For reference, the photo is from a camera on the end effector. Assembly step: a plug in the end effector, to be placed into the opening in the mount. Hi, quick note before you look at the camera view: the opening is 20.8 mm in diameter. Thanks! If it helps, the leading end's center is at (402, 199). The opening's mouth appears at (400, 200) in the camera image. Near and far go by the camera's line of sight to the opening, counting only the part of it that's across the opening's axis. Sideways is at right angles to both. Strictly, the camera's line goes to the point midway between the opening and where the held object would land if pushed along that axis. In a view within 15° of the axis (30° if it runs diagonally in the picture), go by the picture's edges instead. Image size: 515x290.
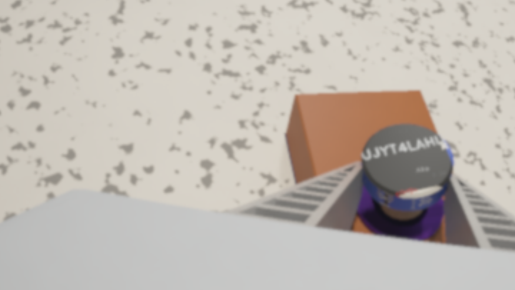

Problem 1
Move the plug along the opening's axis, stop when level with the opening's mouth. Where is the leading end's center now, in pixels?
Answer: (399, 204)

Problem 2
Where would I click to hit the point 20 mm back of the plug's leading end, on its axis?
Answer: (407, 164)

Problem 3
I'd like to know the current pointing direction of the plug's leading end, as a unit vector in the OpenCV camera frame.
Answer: [-0.02, 0.60, 0.80]

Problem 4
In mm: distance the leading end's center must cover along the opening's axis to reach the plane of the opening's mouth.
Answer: 3 mm

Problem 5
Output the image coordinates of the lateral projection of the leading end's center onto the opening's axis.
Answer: (403, 195)

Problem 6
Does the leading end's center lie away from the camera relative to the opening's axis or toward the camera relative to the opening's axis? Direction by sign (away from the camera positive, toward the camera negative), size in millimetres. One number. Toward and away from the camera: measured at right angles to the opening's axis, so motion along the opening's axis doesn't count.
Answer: -2

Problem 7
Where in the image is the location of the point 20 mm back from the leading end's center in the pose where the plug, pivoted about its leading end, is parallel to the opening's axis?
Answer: (422, 167)

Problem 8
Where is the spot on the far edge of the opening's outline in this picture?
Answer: (412, 180)
